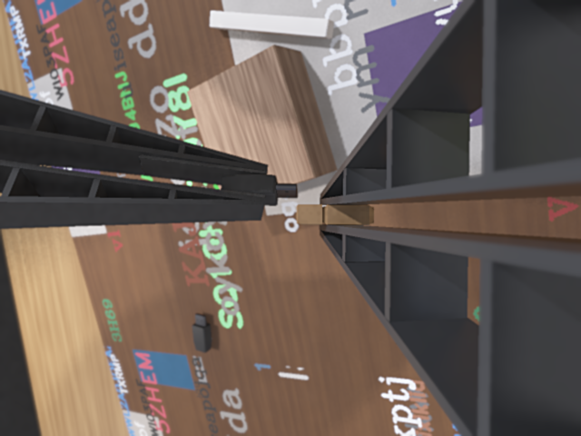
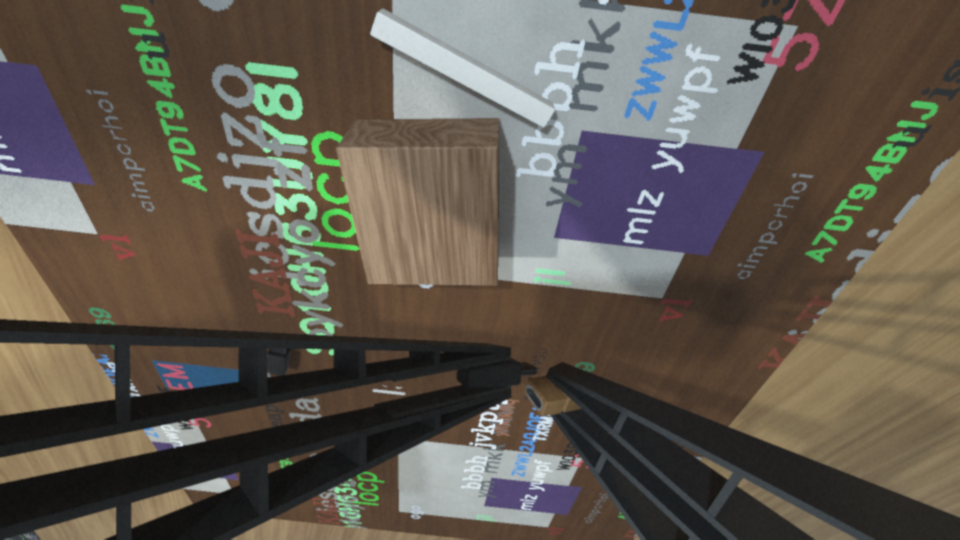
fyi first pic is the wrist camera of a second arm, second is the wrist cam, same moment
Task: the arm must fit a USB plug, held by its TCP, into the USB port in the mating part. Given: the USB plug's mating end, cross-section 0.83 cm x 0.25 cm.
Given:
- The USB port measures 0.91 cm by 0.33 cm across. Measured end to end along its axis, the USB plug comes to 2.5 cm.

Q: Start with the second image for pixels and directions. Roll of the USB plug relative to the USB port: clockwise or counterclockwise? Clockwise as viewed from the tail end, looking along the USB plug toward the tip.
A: Counterclockwise

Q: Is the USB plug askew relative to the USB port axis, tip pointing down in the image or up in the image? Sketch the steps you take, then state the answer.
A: Tip at (531, 368)
20 mm back along its center line: (477, 373)
If it were straight, that would be at (478, 375)
The difference has a component of 2.2 px up in the image
At about 3.28 px/mm, that's 2.2 / 3.28 = 0.7 mm
Its tail end leans asin(0.7 / 20) = 2° that way, so its tip points down in the image
Final answer: Down

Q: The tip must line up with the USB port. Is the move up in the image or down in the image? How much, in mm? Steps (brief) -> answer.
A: Tip at (531, 368), USB port at (533, 397)
Gap along the axis ≈ 0.3 mm
Pushed straight in, it lands at (531, 367)
Its miss has a component of 29.4 px up in the image
Scale that way ≈ 3.12 px/mm
Offset = 29.4 / 3.12 = 9.4 mm
Final answer: 9.4 mm down
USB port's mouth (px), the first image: (297, 214)
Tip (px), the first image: (297, 191)
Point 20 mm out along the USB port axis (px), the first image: (236, 213)
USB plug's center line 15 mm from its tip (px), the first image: (253, 190)
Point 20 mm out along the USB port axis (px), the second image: (480, 406)
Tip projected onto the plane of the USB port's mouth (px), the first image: (298, 191)
